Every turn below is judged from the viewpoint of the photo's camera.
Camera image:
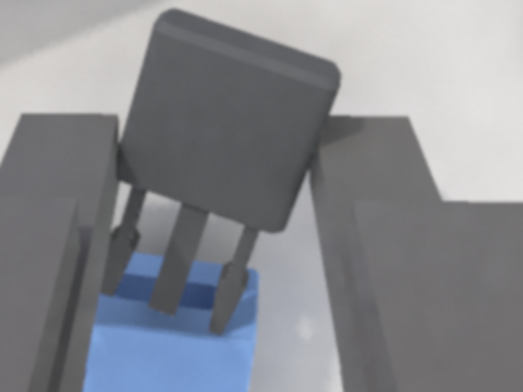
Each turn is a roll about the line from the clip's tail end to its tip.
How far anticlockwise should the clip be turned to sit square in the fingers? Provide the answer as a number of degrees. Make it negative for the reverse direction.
10

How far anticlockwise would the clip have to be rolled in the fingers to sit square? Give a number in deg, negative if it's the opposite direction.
10
